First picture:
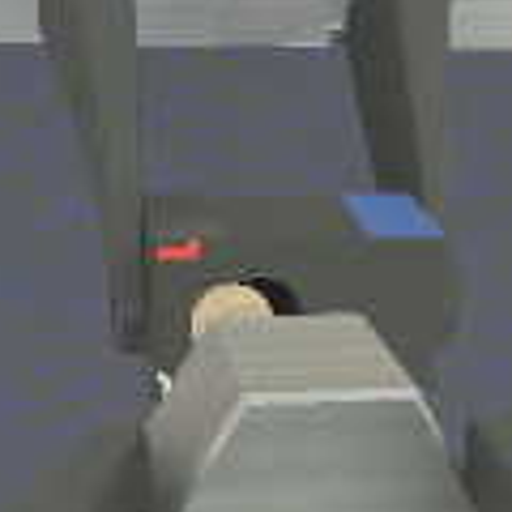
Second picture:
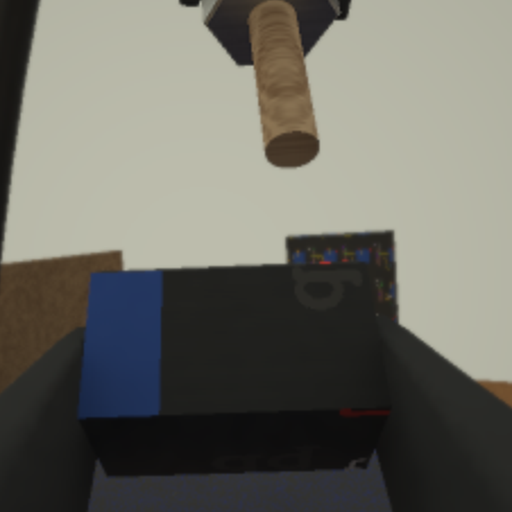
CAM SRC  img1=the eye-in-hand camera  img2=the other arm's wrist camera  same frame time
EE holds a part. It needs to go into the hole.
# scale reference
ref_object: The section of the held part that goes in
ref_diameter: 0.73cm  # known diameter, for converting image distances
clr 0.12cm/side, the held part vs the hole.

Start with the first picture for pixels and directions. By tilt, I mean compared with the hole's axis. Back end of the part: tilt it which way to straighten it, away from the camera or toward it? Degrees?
Away from the camera, 2°

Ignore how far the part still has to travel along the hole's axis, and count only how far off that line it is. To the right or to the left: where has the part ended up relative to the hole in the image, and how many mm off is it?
To the left, 2.5 mm

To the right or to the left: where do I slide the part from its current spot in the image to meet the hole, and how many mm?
To the right, 2.5 mm

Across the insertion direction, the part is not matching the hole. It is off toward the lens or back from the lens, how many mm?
Toward the lens, 8.1 mm.

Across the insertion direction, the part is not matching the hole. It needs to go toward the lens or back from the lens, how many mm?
Back from the lens, 8.1 mm.

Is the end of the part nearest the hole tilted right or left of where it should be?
left

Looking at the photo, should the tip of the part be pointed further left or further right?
It should be pointed further right.
